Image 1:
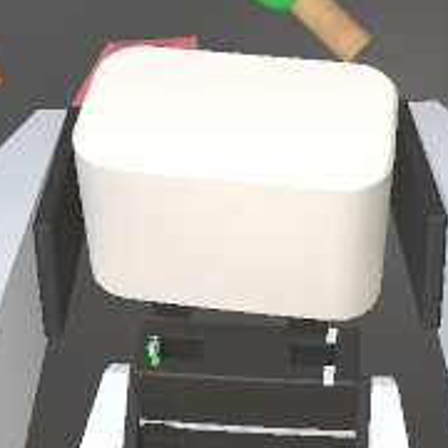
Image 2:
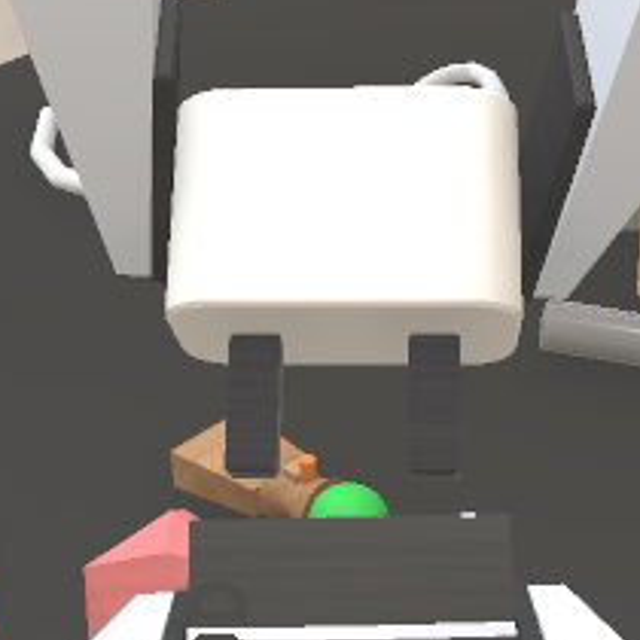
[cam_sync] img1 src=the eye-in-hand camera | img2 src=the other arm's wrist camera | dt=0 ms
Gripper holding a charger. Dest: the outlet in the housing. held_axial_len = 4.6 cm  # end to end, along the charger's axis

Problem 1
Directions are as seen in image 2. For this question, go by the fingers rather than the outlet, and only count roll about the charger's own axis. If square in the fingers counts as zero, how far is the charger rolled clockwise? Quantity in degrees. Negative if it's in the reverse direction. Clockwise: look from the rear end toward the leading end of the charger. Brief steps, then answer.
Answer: Across its leading end, its midline runs from (226, 475) to (460, 477)
Square in the fingers, that would run from (225, 471) to (458, 481)
So it's rolled about 9° clockwise
Answer: 9

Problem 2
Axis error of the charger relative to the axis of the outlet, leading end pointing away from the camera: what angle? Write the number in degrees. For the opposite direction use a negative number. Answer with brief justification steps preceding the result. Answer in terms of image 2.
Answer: Leading end at (342, 476)
30 mm back along its center line: (347, 243)
If it were straight, that would be at (337, 252)
The difference has a component of 9.6 px towards the camera
At about 3.48 px/mm, that's 9.6 / 3.48 = 2.8 mm
Its rear end leans asin(2.8 / 30) = 5° that way, so its leading end points away from the camera
Answer: 5

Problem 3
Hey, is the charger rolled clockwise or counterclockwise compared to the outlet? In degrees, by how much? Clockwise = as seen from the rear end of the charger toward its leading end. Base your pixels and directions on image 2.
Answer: Clockwise, 3°

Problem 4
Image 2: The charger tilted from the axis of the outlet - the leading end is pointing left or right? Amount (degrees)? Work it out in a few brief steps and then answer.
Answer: Leading end at (342, 476)
30 mm back along its center line: (347, 243)
If it were straight, that would be at (337, 252)
The difference has a component of 9.6 px right
At about 7.87 px/mm, that's 9.6 / 7.87 = 1.2 mm
Its rear end leans asin(1.2 / 30) = 2° that way, so its leading end points left
Answer: Left, 2°
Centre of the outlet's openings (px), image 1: (247, 350)
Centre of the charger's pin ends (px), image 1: (242, 318)
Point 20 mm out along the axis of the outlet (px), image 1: (242, 265)
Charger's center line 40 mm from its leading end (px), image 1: (238, 142)
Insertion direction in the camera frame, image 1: [0.05, 0.87, 0.49]
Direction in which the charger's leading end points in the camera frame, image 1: [0.02, 0.82, 0.57]
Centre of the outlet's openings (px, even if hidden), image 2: (349, 530)
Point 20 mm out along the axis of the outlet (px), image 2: (346, 372)
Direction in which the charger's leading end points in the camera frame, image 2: [-0.03, 0.96, -0.28]
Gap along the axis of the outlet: 6.9 mm
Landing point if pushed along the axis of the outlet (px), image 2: (343, 532)
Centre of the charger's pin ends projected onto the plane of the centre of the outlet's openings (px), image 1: (243, 346)
